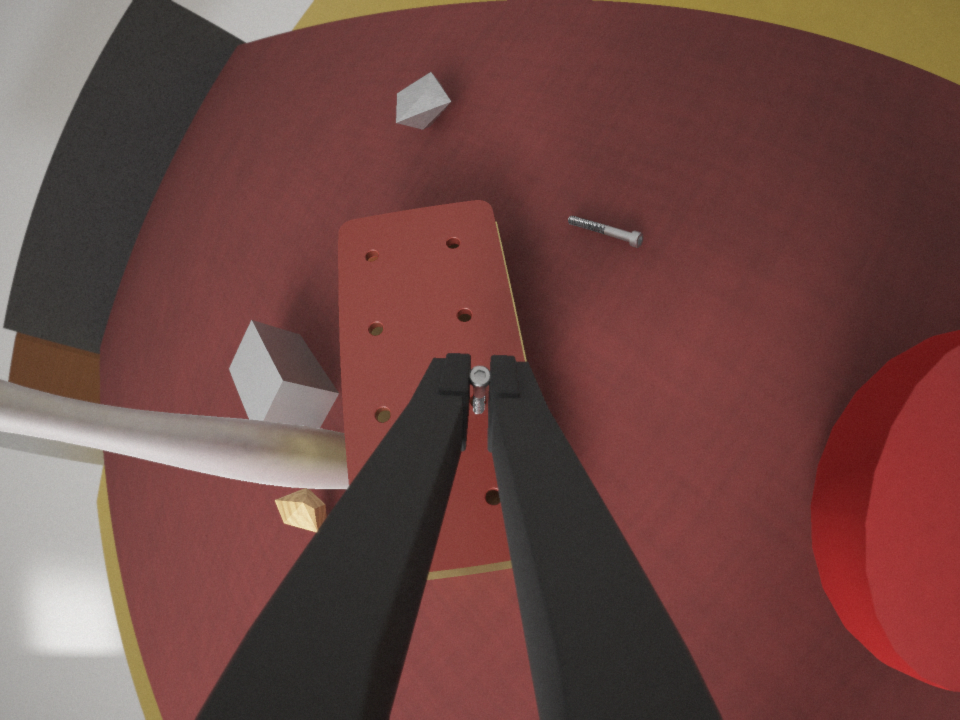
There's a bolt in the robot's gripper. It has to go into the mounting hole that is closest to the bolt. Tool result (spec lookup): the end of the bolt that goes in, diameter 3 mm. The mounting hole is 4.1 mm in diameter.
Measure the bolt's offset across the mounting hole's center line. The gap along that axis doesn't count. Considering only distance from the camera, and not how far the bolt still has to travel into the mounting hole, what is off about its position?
It is too close to the camera
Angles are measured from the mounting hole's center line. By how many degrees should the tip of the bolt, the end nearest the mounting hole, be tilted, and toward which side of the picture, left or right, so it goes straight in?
2.0° to the right
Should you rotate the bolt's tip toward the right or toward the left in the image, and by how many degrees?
Toward the right, 2.0°
